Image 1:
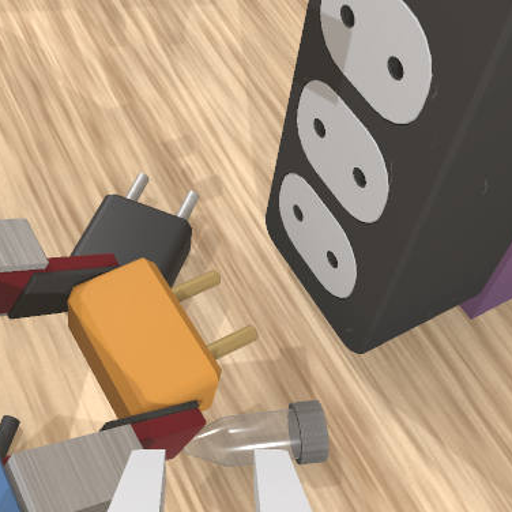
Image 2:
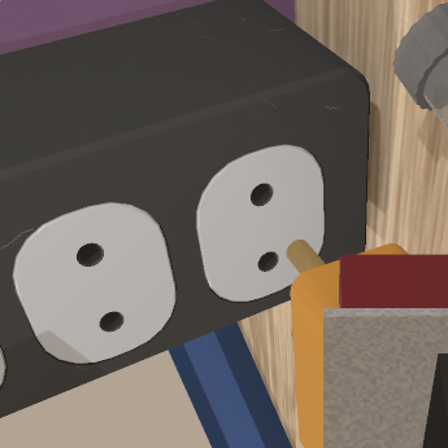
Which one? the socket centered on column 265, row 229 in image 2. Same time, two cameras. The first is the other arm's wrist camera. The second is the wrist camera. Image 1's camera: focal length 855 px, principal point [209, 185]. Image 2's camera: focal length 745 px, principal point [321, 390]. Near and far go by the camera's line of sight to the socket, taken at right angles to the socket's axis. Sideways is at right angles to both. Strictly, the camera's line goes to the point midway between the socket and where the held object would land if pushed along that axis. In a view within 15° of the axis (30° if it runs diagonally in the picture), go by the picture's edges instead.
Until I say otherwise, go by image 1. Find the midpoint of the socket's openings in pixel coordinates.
[314, 235]
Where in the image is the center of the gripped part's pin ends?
[235, 303]
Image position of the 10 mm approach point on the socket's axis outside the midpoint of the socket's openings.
[287, 248]
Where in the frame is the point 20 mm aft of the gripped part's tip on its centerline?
[171, 333]
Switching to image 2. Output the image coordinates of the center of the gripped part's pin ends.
[298, 291]
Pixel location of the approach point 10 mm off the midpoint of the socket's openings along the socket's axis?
[285, 252]
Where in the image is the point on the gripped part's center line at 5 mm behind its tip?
[310, 306]
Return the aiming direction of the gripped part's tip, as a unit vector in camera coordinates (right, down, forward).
[-0.46, -0.64, 0.61]
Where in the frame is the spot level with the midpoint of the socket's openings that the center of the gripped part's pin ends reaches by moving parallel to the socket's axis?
[211, 191]
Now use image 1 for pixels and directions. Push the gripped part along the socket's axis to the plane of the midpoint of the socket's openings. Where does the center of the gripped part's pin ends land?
[349, 251]
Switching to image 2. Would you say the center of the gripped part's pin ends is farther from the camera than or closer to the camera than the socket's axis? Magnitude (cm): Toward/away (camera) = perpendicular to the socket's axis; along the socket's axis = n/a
1.82 cm closer
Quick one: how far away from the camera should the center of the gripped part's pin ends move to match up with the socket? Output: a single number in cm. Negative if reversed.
+1.82
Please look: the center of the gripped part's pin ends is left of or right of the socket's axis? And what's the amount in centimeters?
0.33 cm left
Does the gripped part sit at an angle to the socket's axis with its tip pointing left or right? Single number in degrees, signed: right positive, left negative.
+2
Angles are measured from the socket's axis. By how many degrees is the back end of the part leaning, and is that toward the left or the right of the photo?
2°, toward the left.
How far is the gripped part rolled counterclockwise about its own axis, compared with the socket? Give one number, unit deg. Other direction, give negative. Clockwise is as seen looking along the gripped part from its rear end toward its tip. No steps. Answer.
-1
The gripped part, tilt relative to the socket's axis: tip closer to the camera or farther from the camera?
Farther
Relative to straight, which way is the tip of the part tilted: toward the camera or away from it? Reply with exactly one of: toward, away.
away
